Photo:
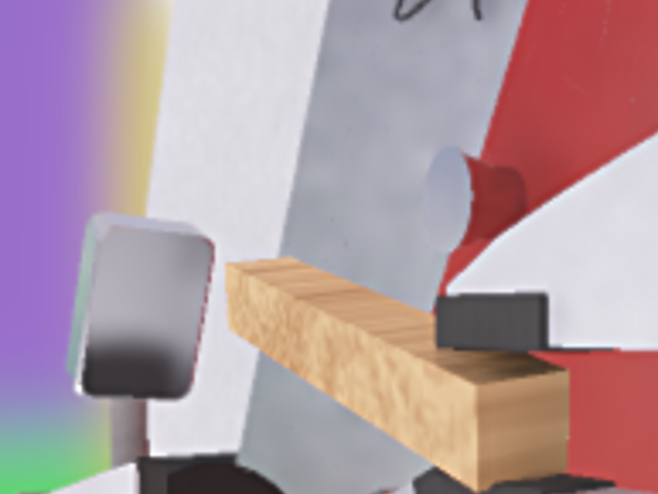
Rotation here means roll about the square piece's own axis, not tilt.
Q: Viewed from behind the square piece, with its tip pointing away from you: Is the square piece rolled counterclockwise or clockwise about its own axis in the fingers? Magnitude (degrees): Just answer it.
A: Counterclockwise, 7°
